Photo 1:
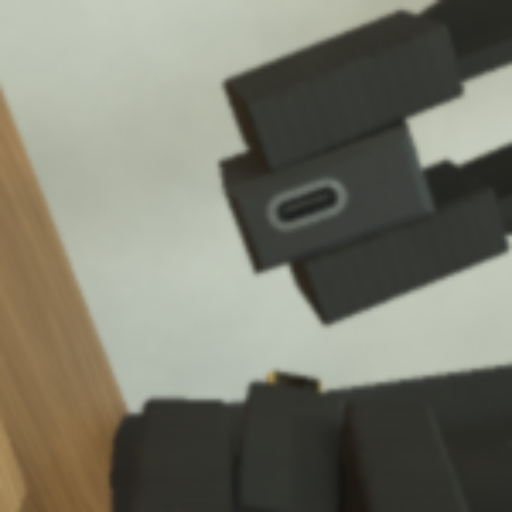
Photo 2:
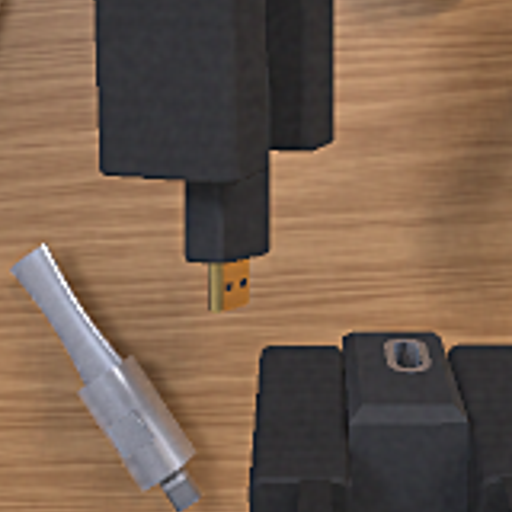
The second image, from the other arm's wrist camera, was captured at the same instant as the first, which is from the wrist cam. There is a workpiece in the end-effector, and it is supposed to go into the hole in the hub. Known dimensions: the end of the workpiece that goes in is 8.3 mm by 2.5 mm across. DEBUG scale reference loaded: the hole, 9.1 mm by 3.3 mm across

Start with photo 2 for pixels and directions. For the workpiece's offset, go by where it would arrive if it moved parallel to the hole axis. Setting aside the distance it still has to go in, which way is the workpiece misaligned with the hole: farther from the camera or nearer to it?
Farther
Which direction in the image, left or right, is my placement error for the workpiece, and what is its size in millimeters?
Left, 23.9 mm
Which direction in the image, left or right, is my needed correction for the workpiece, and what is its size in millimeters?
Right, 23.9 mm
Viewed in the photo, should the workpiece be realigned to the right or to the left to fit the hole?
Right
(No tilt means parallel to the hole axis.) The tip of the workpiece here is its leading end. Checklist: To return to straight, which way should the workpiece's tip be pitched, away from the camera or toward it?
The tip should be pitched 9° away from the camera.
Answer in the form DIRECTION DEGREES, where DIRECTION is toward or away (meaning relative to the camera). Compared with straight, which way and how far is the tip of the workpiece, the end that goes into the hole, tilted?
toward 9
